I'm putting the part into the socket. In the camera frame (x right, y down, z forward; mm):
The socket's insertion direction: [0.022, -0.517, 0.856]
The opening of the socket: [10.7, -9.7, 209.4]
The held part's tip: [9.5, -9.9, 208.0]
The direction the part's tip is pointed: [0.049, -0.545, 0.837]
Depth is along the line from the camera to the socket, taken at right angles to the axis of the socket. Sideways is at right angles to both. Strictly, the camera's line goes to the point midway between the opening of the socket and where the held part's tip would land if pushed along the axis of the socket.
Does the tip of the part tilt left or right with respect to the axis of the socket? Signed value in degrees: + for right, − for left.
+2

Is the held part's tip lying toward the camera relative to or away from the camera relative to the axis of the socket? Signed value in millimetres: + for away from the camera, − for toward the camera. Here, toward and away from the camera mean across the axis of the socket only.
-0.9

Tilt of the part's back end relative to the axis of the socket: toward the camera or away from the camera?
away

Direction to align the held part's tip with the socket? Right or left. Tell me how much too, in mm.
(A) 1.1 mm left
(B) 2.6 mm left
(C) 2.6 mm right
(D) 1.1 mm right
D
